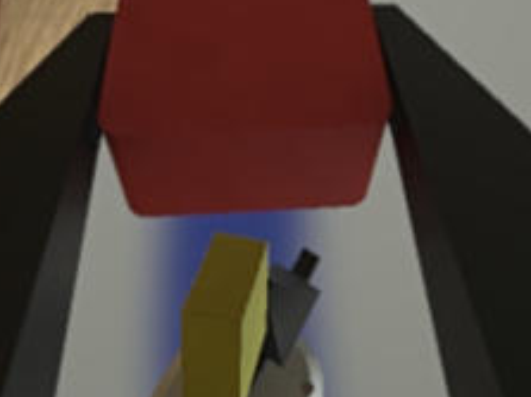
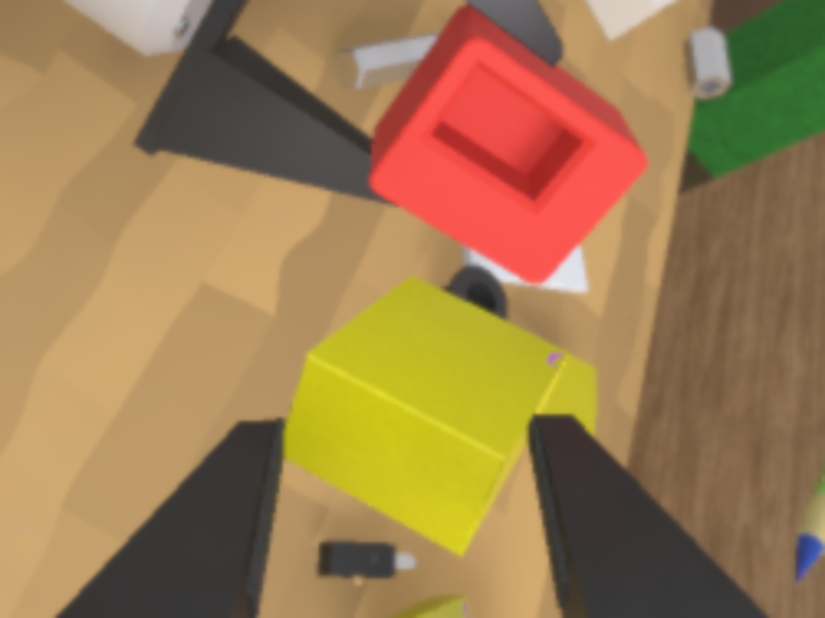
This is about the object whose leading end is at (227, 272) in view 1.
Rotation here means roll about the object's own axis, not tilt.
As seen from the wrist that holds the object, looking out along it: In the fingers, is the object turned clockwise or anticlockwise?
Clockwise
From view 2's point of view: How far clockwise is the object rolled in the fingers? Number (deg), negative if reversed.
+20.0
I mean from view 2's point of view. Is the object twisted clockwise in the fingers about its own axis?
Yes
